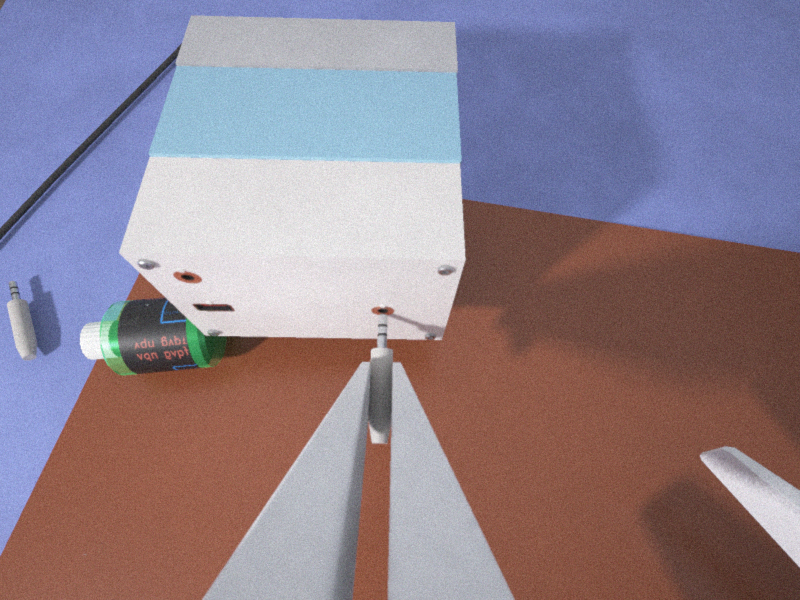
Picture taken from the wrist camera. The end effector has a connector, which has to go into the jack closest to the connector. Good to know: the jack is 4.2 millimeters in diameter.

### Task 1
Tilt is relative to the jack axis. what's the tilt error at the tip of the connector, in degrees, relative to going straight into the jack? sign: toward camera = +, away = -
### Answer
+3°

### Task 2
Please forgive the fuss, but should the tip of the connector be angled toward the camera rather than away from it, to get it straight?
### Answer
No

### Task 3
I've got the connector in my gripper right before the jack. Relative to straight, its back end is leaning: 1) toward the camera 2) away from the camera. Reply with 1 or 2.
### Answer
2
